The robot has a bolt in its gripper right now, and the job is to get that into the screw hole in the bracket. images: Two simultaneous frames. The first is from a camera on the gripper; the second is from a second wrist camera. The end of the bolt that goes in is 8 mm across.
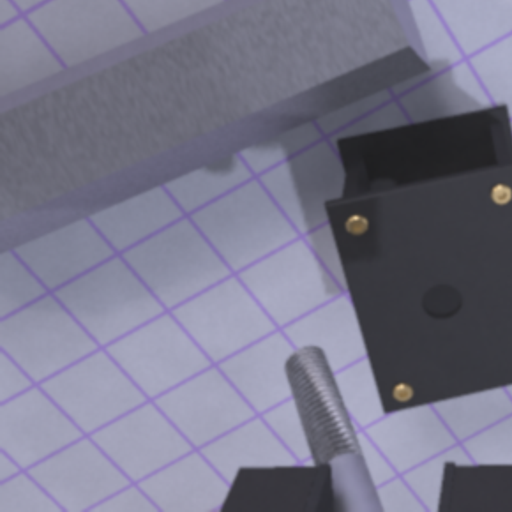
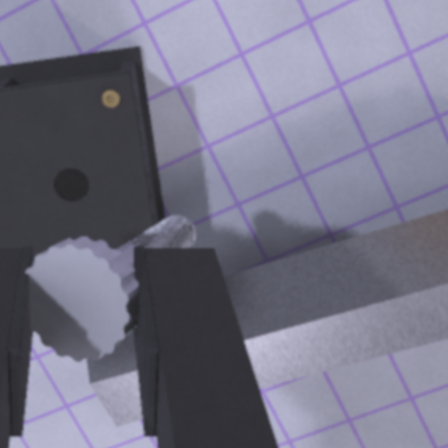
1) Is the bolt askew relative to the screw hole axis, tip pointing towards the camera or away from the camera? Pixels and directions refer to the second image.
Away

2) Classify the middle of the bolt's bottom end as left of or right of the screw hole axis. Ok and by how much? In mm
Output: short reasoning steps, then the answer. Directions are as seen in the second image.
Tip at (179, 232), screw hole at (71, 185)
Gap along the axis ≈ 19.9 mm
Pushed straight in, it lands at (180, 199)
Its miss has a component of 109.5 px right
Scale that way ≈ 4.19 px/mm
Offset = 109.5 / 4.19 = 26.1 mm
Answer: 26.1 mm right

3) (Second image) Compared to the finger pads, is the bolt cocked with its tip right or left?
Right

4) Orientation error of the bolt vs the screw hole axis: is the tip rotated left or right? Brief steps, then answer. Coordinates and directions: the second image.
Tip at (179, 232)
50 mm back along its center line: (75, 302)
If it were straight, that would be at (173, 359)
The difference has a component of 107.5 px left
At about 6.36 px/mm, that's 107.5 / 6.36 = 16.9 mm
Its rear end leans asin(16.9 / 50) = 20° that way, so its tip points right
Answer: Right

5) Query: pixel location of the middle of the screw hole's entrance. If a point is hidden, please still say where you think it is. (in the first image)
(442, 301)

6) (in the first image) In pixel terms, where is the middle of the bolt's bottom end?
(304, 361)

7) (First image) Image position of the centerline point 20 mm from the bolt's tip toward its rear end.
(332, 440)

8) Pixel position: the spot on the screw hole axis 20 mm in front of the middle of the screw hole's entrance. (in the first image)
(445, 360)

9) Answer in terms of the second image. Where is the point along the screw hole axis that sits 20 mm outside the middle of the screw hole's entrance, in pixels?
(58, 216)

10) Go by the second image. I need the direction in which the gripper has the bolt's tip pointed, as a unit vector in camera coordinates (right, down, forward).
[0.43, -0.12, 0.89]

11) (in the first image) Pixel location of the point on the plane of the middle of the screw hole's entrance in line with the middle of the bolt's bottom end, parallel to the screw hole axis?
(315, 301)
